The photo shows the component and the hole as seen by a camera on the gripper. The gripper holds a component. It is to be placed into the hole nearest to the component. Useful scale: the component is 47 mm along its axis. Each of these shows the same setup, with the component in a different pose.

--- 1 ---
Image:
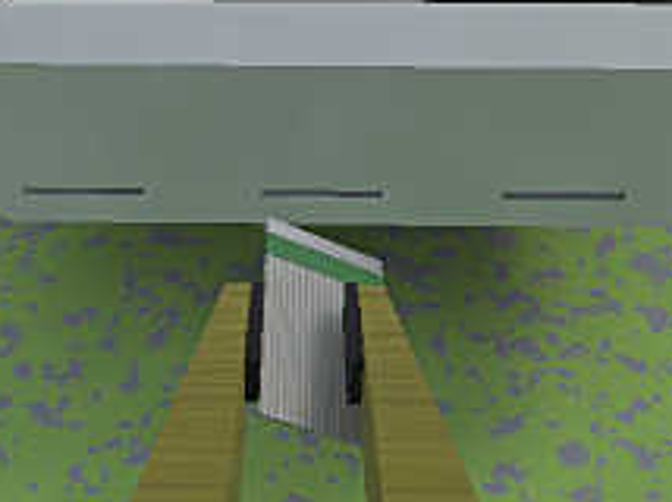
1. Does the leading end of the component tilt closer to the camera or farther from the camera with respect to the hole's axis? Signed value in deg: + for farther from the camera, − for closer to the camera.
0
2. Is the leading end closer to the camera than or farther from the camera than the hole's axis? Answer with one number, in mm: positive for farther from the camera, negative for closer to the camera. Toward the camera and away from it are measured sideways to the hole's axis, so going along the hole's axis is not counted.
-3.2
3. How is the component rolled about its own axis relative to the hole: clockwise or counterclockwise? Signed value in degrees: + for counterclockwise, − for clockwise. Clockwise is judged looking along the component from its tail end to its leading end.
-27

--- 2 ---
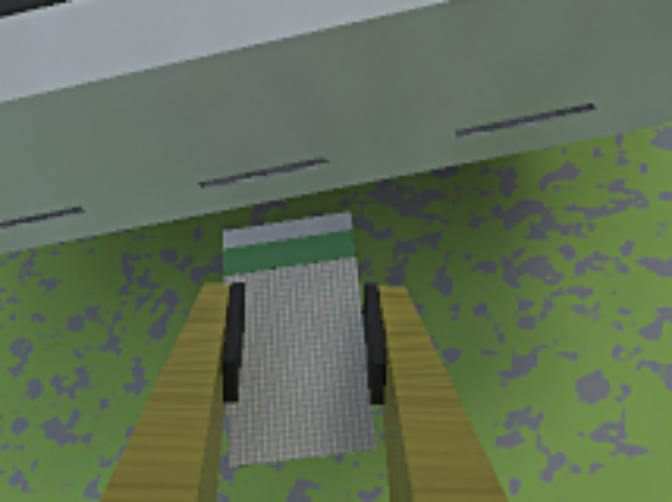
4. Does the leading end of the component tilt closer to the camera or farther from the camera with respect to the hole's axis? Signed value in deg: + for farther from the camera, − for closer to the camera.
-7
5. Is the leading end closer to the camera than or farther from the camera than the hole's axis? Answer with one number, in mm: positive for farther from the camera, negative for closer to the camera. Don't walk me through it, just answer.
+3.0
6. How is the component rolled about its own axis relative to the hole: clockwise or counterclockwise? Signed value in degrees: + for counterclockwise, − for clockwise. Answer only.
-4

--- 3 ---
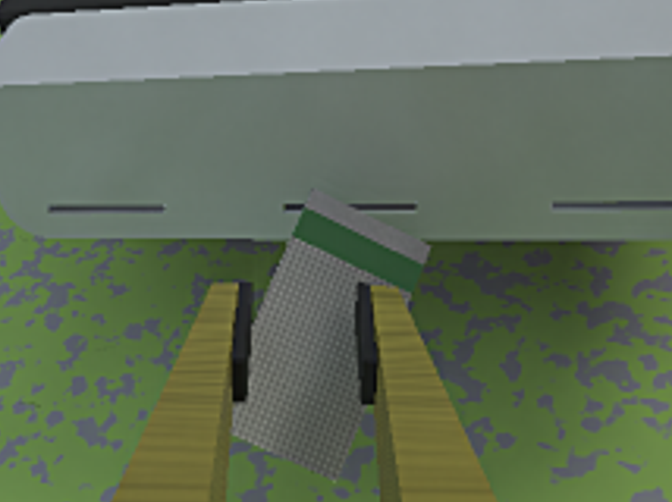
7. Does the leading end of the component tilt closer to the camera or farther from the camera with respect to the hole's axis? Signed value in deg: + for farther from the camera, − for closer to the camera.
-28
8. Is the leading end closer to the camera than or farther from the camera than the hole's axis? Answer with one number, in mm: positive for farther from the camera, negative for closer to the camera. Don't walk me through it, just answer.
-2.4
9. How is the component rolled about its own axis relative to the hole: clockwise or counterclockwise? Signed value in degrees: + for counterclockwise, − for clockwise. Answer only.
-33

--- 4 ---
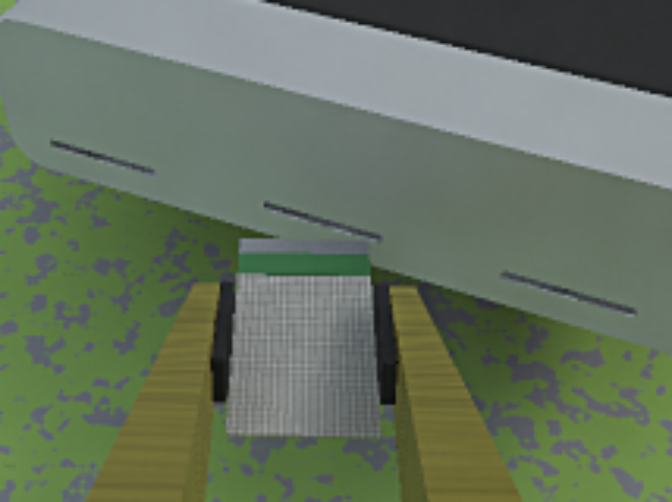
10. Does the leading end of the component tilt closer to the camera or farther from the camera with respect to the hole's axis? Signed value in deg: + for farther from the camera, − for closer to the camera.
+11
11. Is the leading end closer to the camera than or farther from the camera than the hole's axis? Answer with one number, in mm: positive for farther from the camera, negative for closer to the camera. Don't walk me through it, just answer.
-3.9
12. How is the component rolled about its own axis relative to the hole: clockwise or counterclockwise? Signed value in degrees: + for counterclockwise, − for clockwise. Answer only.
+2
